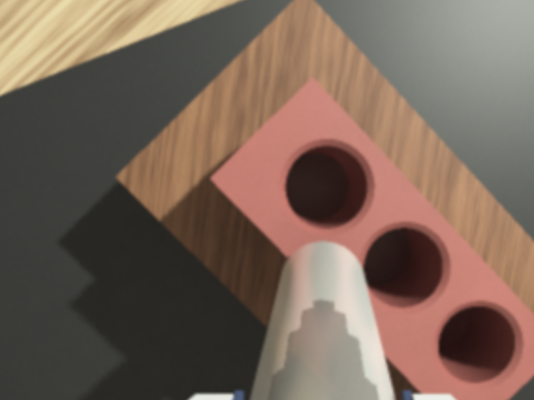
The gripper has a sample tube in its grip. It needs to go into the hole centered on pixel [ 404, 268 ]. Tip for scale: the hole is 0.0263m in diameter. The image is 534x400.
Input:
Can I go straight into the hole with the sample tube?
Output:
Not yet. Tilt the sample tube's tail end 4.1° right and 5.3° up in the image, pivoting on its leading end. Move the sample tube 27.1 mm right and 2.8 mm up in the image. Then push it straight in.
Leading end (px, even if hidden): (322, 281)
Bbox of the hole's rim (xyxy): [364, 228, 444, 308]
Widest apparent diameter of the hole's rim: 82 px
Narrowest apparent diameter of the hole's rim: 79 px
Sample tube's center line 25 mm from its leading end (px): (322, 302)
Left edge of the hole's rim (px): (364, 269)
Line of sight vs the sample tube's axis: 13.1°
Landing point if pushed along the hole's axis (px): (320, 278)
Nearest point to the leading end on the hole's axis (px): (409, 271)
